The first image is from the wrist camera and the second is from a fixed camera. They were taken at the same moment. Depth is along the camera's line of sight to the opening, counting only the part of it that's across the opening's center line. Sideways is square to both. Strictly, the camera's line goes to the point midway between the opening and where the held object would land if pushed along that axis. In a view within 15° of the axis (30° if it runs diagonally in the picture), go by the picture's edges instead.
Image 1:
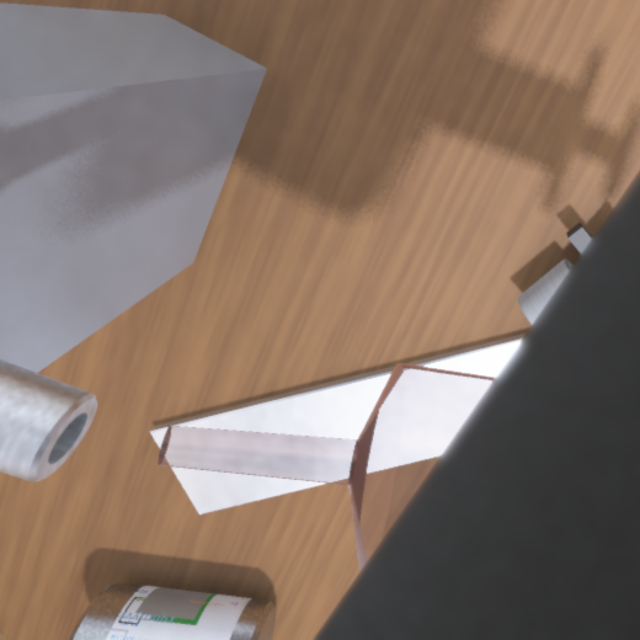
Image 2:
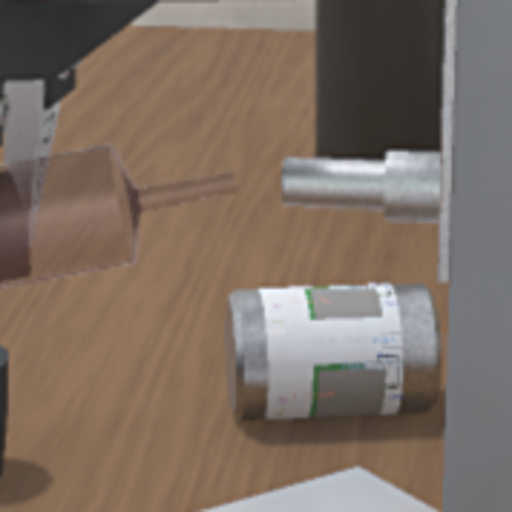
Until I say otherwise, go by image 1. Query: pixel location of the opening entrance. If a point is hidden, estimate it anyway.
(68, 438)
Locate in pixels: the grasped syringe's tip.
(164, 445)
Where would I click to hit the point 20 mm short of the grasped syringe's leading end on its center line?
(365, 463)
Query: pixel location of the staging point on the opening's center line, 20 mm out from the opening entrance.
(261, 506)
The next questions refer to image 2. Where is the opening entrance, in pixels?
(284, 181)
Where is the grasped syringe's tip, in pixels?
(235, 182)
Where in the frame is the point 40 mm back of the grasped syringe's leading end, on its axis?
(28, 221)
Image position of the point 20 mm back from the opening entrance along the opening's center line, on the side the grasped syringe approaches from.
(181, 176)
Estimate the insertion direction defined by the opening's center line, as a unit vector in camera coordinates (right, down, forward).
[0.99, 0.05, -0.14]
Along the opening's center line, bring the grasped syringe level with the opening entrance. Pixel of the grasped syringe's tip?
(281, 184)
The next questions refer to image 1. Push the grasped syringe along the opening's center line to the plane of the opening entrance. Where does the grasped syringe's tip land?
(74, 412)
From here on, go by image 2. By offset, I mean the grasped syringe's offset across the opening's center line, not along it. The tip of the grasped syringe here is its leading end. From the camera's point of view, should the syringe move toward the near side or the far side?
Toward the far side.
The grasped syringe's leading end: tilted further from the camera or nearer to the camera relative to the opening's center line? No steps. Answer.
Further
